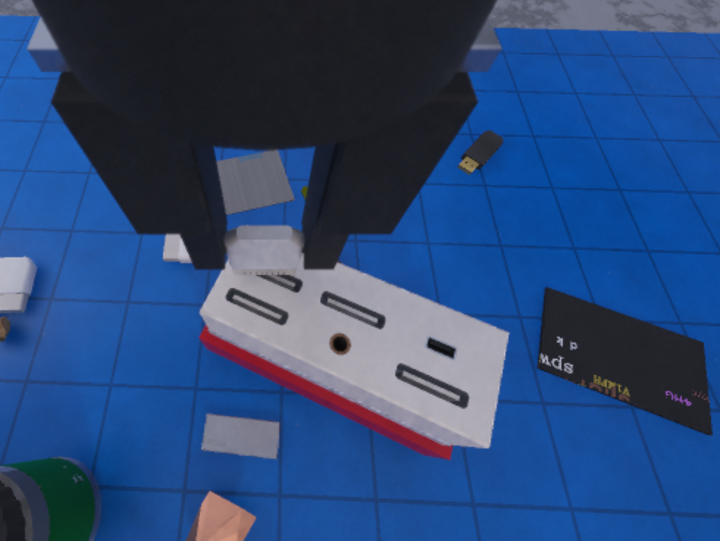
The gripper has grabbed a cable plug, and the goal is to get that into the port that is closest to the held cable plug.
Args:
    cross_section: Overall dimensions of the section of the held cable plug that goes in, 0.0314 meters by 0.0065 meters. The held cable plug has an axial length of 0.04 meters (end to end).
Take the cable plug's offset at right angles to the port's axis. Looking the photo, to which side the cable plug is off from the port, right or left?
Left
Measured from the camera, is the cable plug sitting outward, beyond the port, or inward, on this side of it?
Outward
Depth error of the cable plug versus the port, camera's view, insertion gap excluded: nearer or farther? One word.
farther
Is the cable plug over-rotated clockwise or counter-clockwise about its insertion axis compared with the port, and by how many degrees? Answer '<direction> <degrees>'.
counter-clockwise 25
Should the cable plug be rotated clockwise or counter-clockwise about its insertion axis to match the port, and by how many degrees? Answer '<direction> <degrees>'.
clockwise 25
